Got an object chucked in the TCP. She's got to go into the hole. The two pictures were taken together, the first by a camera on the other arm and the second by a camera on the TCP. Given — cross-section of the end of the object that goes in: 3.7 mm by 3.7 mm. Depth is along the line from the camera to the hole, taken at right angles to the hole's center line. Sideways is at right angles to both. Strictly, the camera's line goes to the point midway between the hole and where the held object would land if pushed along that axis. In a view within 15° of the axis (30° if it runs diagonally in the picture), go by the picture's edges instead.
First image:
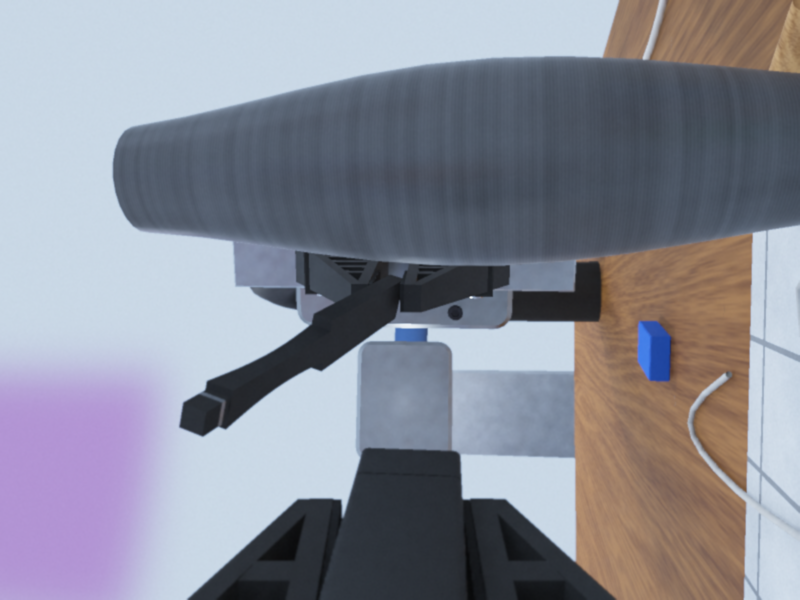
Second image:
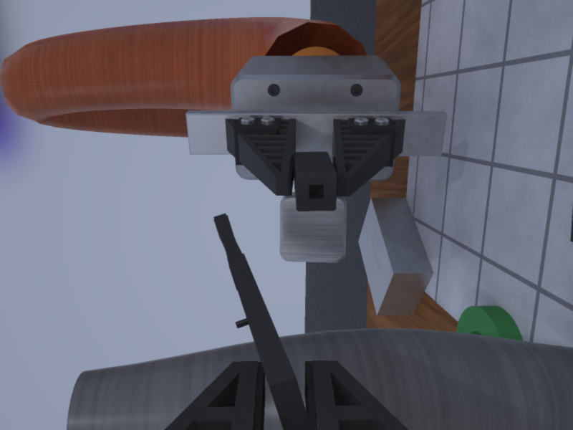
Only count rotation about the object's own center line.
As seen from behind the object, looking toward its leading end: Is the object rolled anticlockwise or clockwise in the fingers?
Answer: anticlockwise
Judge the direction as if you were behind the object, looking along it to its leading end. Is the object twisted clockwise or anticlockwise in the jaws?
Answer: anticlockwise
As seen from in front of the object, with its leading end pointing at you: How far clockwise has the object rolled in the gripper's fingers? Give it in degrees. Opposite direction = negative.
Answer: 14.0
